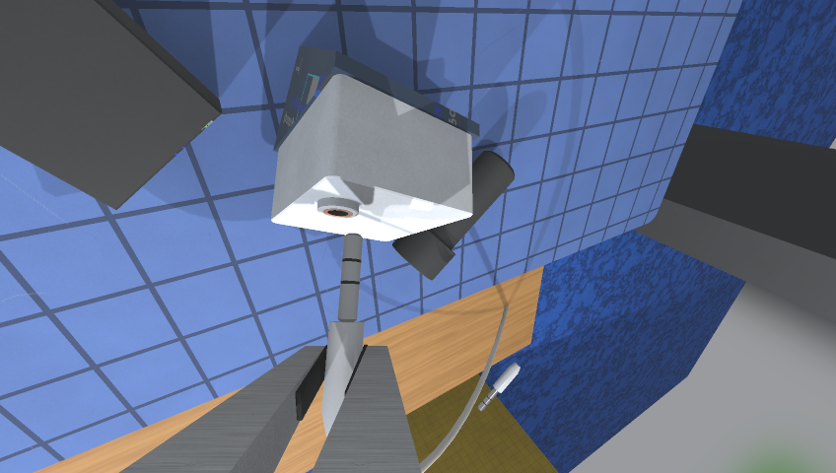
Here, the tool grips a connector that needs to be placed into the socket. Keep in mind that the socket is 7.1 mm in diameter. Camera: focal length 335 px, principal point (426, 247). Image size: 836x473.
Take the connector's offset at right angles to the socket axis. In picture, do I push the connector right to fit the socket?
No

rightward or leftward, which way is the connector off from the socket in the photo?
rightward
